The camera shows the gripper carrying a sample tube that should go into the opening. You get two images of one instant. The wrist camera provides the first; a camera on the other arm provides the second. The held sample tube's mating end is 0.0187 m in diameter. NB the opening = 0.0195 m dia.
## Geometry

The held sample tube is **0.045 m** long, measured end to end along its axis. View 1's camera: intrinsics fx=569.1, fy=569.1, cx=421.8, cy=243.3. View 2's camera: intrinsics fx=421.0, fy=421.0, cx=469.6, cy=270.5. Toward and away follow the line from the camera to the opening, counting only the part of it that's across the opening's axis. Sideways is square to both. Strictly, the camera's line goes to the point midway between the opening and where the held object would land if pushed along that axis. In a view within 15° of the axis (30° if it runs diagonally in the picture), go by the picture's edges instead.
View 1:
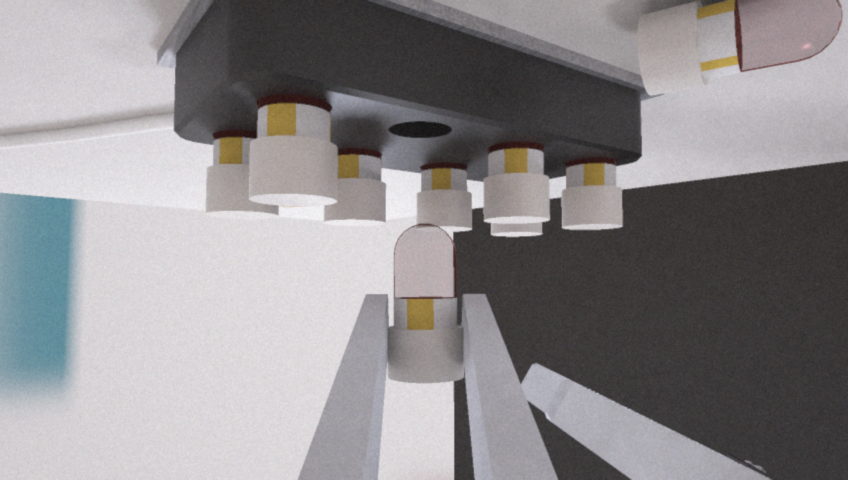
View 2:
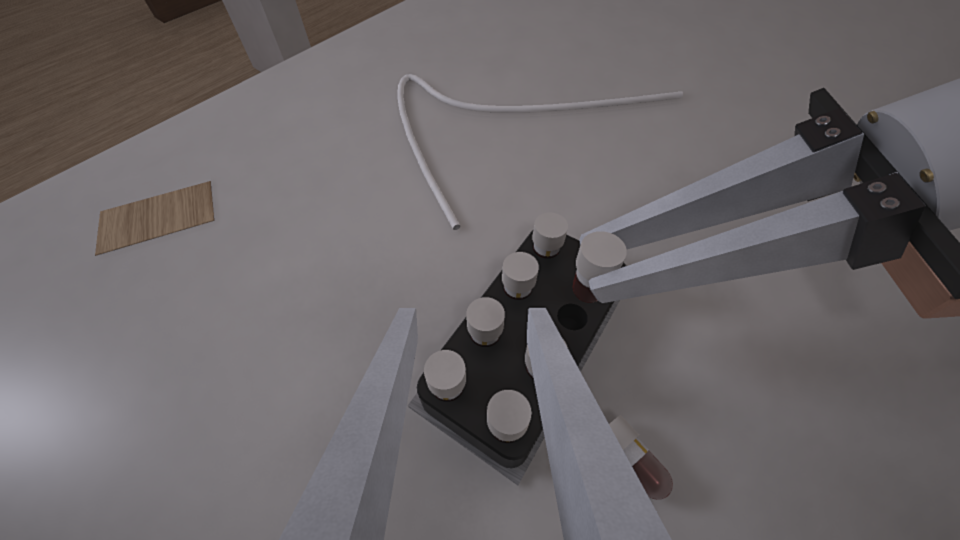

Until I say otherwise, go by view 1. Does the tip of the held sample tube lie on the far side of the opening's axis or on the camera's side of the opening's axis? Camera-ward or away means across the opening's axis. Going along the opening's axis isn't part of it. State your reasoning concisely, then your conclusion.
View 1: tip at [424, 223], opening at [420, 130]
View 2: tip at [586, 294], opening at [572, 316]
Let g be the gap along the axis, d the offset away from view 1's camera, and s the offset to the right in view 1
s ≈ 1.3 mm
In view 1 it looks 27.4 mm out along the axis: 0.97 g + 0.26 d = 27.4
In view 2 it looks 3.1 mm across the axis (right is positive): -0.9 d + 0.44 s = 3.1
Solving: g = 29.0 mm, d = -2.8 mm
So: Camera's side
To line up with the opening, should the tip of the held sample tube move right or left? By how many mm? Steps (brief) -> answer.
Tip at [424, 223], opening at [420, 130]
Gap along the axis ≈ 29.1 mm
Pushed straight in, it lands at [424, 127]
Its miss has a component of 4.2 px right
Scale that way ≈ 3.3 px/mm
Offset = 4.2 / 3.3 = 1.3 mm
So: Left, 1.3 mm
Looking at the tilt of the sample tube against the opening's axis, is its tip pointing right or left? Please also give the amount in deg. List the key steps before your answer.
Tip at [424, 223]
30 mm back along its center line: [425, 325]
If it were straight, that would be at [424, 325]
The difference has a component of 0.7 px right
At about 3.4 px/mm, that's 0.7 / 3.4 = 0.2 mm
Its tail end leans asin(0.2 / 30) = 0° that way
So: 0°
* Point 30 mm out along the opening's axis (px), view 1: [420, 227]
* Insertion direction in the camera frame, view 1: [0.00, -1.00, 0.07]
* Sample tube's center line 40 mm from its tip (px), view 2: [601, 254]
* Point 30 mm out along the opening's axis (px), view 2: [581, 292]
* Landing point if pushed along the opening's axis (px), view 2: [577, 318]
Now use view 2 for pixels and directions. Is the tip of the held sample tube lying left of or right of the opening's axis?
Right
